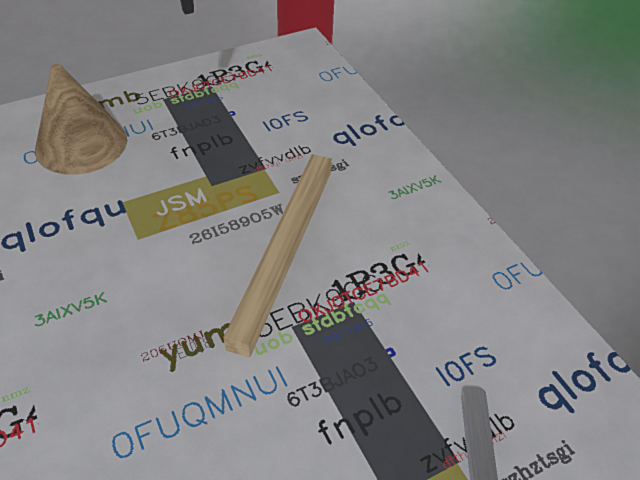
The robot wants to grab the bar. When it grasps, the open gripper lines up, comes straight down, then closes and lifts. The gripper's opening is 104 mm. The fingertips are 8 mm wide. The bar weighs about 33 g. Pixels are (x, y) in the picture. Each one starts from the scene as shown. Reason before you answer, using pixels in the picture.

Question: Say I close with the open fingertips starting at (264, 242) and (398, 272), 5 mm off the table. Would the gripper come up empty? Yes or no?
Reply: Way in: clear.
The fingers overlap it by 12 mm from their tips.
Width at the pads: 17 mm
Once gripped, the pads press on it head-on.
Weight: about 33 g
Center of mass: (284, 244), 0 mm horizontally from the middle of where it's gripped
The pads can hold that.
Answer: No

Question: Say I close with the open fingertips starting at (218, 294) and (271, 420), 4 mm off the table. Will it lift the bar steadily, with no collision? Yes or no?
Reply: Way in: clear.
The fingers overlap it by 13 mm from their tips.
They meet a corner or a slope.
That's too steep for friction to hold.
Answer: No

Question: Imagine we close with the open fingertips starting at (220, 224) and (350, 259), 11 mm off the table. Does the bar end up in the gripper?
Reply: Way in: clear.
The fingers overlap it by 6 mm from their tips.
Width at the pads: 16 mm
Once gripped, the pads press on it head-on.
Weight: about 33 g
Center of mass: (284, 244), 0 mm horizontally from the middle of where it's gripped
The pads can hold that.
Answer: Yes.

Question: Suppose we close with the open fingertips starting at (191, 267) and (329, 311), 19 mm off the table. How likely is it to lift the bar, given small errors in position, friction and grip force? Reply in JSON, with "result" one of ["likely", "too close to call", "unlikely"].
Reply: Way in: clear.
Between the pads: nothing. They close 2 mm short of it.
Answer: {"result": "unlikely"}

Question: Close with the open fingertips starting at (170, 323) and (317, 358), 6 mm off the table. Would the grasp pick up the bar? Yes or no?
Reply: Way in: clear.
The fingers overlap it by 11 mm from their tips.
Width at the pads: 17 mm
Once gripped, the pads press on it head-on.
Weight: about 33 g
Center of mass: (284, 244), 88 mm horizontally from the middle of where it's gripped
The pads can hold that.
Answer: Yes

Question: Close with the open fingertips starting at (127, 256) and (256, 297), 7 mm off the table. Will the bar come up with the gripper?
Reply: Way in: a finger hits the bar at (257, 286).
Answer: No

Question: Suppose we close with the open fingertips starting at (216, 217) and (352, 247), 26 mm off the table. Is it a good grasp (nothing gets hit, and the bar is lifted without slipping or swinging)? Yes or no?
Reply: Way in: clear.
Between the pads: nothing. They close 9 mm short of it.
Answer: No

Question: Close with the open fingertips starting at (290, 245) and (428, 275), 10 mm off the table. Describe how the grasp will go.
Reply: Way in: a finger hits the bar at (289, 243).
Answer: A finger hits the bar on the way in.
